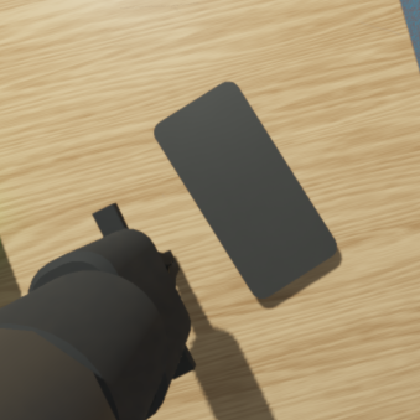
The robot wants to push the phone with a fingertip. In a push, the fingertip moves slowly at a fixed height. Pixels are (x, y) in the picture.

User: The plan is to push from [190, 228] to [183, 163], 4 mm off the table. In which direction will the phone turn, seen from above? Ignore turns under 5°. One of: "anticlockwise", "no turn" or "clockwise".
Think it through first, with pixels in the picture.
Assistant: In the picture, it goes mostly up.
The center of mass is at [245, 188].
The push's line passes left of the center of mass.
Pushing up, left of the center of mass, turns it clockwise.
Answer: clockwise
